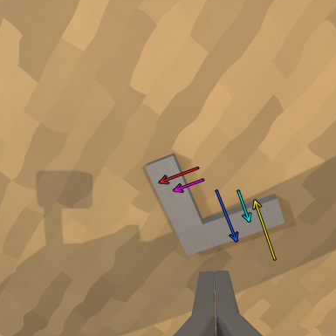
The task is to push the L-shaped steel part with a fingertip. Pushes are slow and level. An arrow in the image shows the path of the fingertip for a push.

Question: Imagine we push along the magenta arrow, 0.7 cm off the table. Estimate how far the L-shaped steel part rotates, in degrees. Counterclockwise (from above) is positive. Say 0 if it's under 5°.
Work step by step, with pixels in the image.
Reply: The push goes from (203, 179) to (174, 190).
In the image, it goes mostly left.
The center of mass is at (208, 213).
The push's line passes above the center of mass.
Pushing left, above the center of mass, turns it counterclockwise.
Answer: 18
